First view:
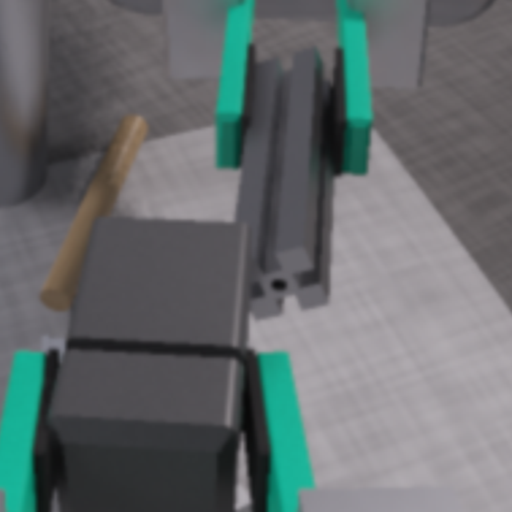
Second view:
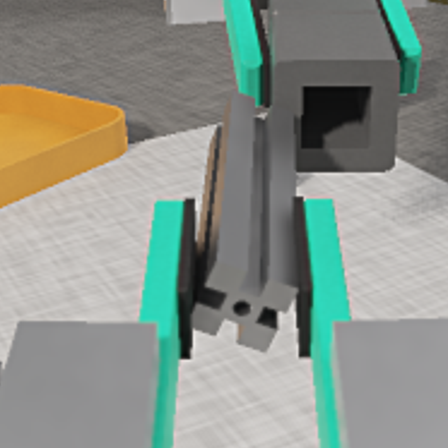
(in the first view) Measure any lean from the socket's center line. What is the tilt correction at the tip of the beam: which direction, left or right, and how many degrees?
Right, 2°
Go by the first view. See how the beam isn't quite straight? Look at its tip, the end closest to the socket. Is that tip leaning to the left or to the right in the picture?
Left
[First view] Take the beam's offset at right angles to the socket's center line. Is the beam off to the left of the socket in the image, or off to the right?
It's off to the right.
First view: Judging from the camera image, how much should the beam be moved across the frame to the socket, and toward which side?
13.2 mm toward the left
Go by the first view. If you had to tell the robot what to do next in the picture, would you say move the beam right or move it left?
I'd say move it left.
